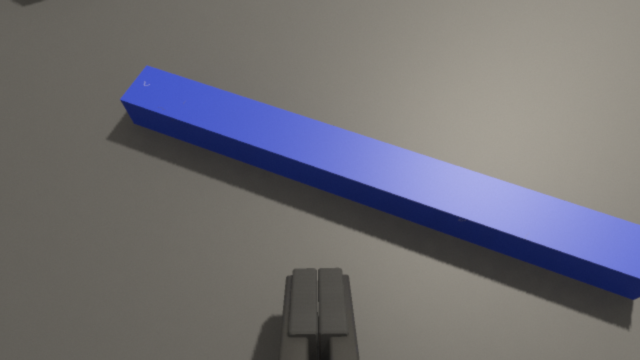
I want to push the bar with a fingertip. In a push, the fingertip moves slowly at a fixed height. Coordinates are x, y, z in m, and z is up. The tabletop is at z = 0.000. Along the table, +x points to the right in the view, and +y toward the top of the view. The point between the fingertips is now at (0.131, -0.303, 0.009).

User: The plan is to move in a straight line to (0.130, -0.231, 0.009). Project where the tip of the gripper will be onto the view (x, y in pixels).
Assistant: (315, 105)

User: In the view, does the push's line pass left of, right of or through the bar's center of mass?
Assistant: Left of it

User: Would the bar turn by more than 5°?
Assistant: Yes.

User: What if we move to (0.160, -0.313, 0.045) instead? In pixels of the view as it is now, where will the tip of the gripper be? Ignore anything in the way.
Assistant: (447, 291)
